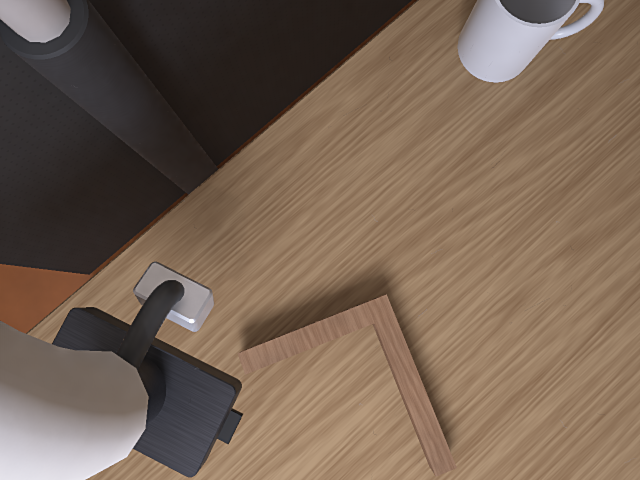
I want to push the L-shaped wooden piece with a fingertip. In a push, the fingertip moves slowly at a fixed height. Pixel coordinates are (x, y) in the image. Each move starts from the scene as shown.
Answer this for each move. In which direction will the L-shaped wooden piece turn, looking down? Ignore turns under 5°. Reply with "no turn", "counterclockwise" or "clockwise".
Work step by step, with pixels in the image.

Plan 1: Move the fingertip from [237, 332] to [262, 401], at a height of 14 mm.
Center of mass: [363, 362]
Looking along the push, its line passes 97 mm right of the center of mass.
Pushing on the right turns it counterclockwise.
Answer: counterclockwise

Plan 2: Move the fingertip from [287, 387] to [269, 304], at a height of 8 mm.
Center of mass: [363, 362]
Looking along the push, its line passes 73 mm left of the center of mass.
Pushing on the left turns it clockwise.
Answer: clockwise

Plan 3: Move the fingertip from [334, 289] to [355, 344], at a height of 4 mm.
Center of mass: [363, 362]
Looking along the push, its line passes 1 mm right of the center of mass.
That leaves almost no lever to turn it.
Answer: no turn

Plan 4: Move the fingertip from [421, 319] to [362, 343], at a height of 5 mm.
Center of mass: [363, 362]
Looking along the push, its line passes 15 mm right of the center of mass.
Pushing on the right turns it counterclockwise.
Answer: counterclockwise

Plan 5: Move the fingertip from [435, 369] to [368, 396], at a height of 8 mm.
Center of mass: [363, 362]
Looking along the push, its line passes 30 mm left of the center of mass.
Pushing on the left turns it clockwise.
Answer: clockwise

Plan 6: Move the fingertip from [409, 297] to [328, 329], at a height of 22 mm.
Center of mass: [363, 362]
Looking along the push, its line passes 39 mm right of the center of mass.
Pushing on the right turns it counterclockwise.
Answer: counterclockwise
